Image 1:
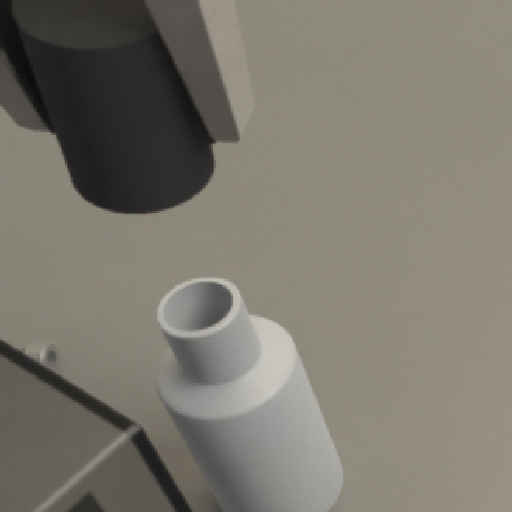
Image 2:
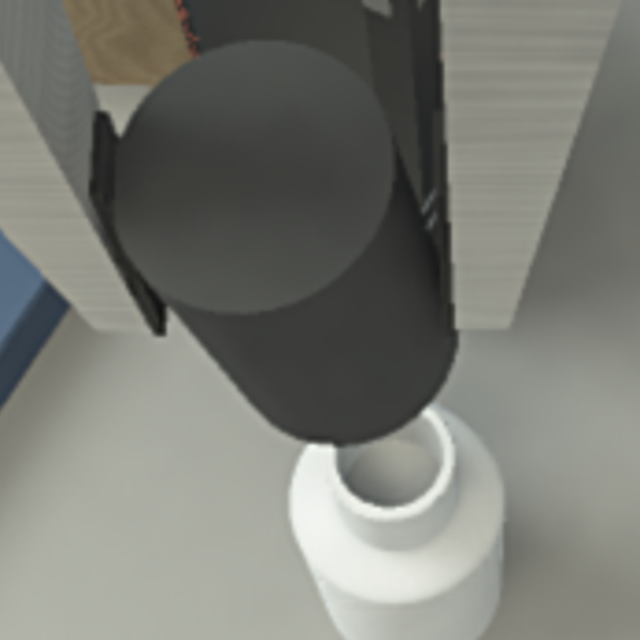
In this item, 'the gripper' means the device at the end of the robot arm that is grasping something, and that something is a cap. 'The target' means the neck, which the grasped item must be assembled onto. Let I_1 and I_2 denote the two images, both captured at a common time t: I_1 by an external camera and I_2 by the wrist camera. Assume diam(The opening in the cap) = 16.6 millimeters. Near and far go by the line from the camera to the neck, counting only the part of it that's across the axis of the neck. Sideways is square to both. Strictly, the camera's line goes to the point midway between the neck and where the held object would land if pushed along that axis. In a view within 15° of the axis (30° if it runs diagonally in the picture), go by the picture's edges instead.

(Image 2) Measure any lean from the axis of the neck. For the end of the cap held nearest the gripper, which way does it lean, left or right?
left
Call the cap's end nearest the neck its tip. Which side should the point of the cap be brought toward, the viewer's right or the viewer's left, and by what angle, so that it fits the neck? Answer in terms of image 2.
The viewer's left, 8°
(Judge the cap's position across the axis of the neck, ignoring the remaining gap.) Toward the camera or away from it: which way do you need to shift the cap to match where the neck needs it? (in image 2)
Toward
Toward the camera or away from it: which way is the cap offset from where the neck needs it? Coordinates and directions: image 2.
Away
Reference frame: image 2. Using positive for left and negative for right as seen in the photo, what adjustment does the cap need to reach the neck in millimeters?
-1.9 mm
